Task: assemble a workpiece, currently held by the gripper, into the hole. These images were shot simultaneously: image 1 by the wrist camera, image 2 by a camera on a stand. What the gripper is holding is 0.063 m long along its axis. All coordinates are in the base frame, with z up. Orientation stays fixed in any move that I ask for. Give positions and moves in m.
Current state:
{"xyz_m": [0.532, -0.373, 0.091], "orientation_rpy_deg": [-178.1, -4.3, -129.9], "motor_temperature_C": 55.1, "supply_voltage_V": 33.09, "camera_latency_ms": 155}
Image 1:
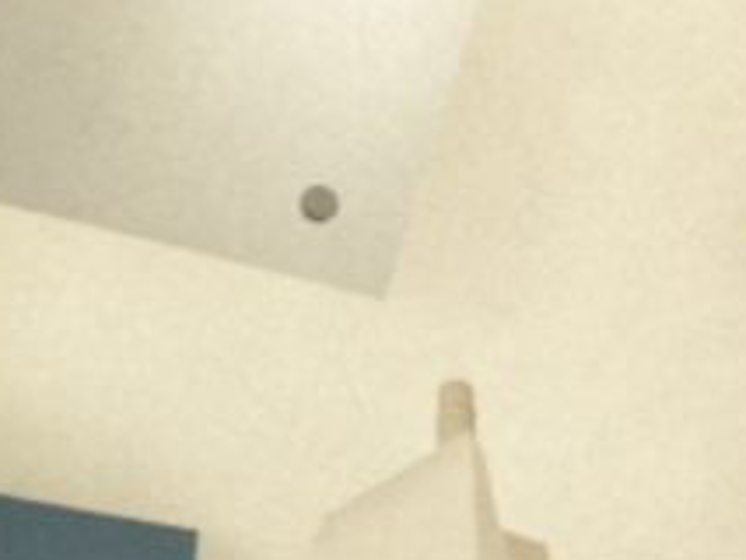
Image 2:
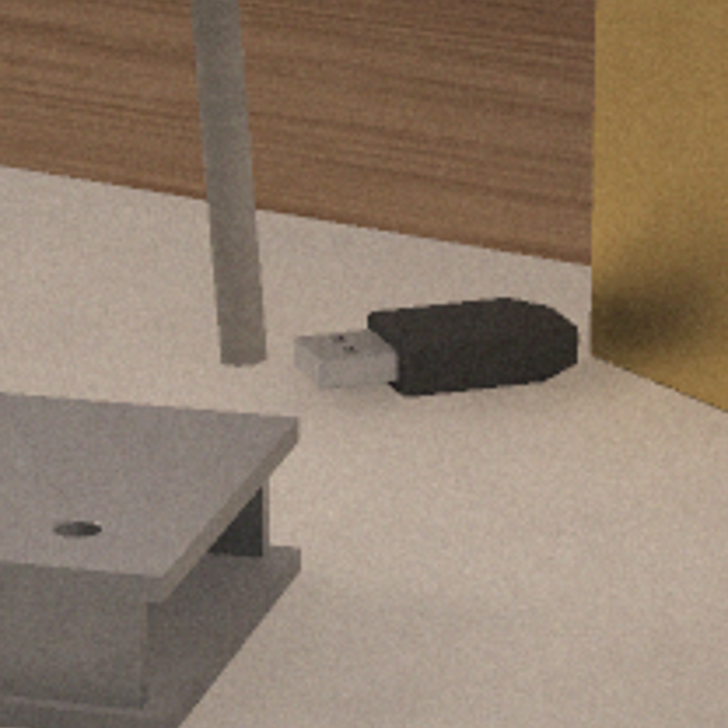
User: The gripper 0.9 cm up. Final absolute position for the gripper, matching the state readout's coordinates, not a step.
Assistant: [0.532, -0.373, 0.100]
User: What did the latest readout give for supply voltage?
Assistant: 33.09 V
